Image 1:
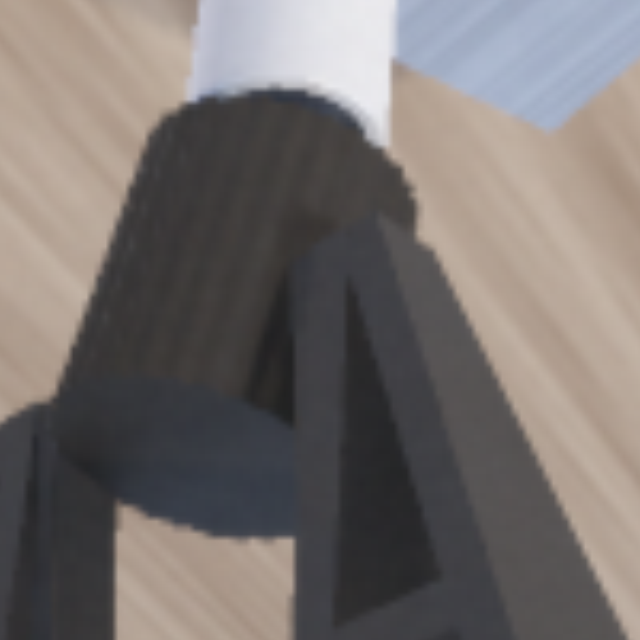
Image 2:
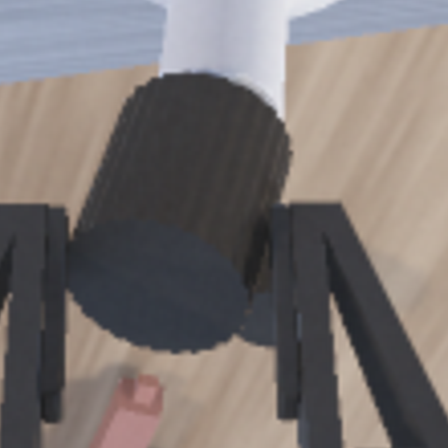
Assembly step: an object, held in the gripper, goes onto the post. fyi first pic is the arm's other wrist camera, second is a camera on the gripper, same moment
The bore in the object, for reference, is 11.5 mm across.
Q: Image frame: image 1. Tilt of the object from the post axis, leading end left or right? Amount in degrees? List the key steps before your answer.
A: Leading end at (281,184)
10 mm back along its center line: (232,336)
If it were straight, that would be at (266,337)
The difference has a component of 34.1 px left
At about 19.19 px/mm, that's 34.1 / 19.19 = 1.8 mm
Its back end leans asin(1.8 / 10) = 10° that way, so its leading end points right
=> 10° right
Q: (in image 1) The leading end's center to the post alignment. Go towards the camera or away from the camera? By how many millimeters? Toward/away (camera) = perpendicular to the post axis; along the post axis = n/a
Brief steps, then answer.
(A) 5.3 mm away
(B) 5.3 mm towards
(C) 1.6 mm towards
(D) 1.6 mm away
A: Image 1: leading end at (281,184), post at (284,140)
Image 2: leading end at (205,139), post at (218,115)
Let g be the gap along the axis, d the offset away from image 1's camera, and s the offset to the right in image 1
s ≈ 0.1 mm
In image 1 it looks 2.4 mm out along the axis: 0.79 g + 0.61 d = 2.4
In image 2 it looks -1.0 mm across the axis (right is positive): -0.69 d + 0.73 s = -1.0
Solving: g = 1.8 mm, d = 1.6 mm
=> C
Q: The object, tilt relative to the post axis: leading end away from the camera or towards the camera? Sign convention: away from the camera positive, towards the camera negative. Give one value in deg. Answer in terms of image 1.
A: -3
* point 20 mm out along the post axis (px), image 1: (253,457)
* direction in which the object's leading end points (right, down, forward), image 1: [0.28, -0.74, 0.61]
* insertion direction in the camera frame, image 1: [0.10, -0.74, 0.67]
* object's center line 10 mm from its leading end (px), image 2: (177,221)
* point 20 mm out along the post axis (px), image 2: (202,305)
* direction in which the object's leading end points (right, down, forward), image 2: [0.25, -0.60, 0.76]
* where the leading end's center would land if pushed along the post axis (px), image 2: (206,122)
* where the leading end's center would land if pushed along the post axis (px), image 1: (283,157)
